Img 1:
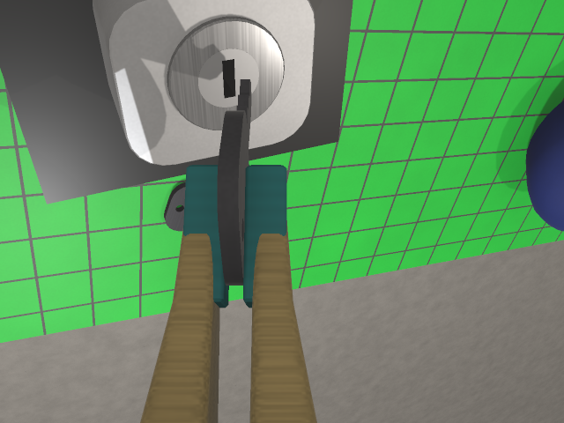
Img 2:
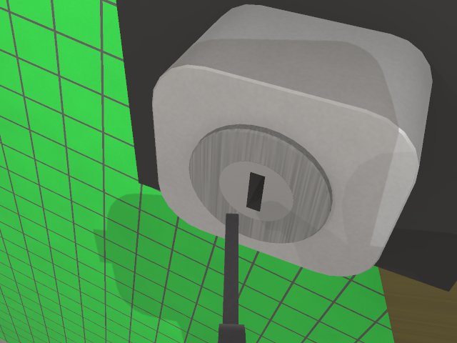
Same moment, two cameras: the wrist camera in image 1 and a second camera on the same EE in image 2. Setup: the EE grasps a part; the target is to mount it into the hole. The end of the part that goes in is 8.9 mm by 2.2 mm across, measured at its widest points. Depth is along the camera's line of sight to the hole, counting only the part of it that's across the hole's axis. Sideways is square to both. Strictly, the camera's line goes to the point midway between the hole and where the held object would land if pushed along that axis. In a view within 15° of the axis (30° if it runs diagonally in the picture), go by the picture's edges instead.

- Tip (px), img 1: [246, 87]
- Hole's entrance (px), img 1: [229, 79]
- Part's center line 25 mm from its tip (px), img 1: [240, 153]
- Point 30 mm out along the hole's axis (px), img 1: [274, 148]
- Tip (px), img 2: [231, 218]
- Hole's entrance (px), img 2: [255, 192]
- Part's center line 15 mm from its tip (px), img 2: [230, 290]
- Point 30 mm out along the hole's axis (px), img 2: [183, 328]
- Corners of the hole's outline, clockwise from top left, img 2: [250, 171], [265, 176], [260, 211], [246, 207]
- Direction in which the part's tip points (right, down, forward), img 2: [0.02, -0.67, 0.74]
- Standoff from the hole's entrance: 7 mm
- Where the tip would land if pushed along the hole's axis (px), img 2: [245, 193]
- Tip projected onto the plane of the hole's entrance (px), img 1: [236, 73]

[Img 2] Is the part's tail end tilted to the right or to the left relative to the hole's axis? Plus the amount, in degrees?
20° right

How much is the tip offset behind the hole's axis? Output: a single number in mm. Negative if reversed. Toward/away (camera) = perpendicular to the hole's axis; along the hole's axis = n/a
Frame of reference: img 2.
+2

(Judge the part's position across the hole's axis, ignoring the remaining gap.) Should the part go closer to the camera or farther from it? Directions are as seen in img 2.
Closer

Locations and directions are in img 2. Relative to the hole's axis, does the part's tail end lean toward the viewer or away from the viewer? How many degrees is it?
7° toward

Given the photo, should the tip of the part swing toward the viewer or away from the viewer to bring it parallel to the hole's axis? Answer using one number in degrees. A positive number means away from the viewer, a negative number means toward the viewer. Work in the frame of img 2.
-7

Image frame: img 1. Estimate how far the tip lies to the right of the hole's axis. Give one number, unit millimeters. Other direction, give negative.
+2

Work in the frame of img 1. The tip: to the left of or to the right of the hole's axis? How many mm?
2 mm right
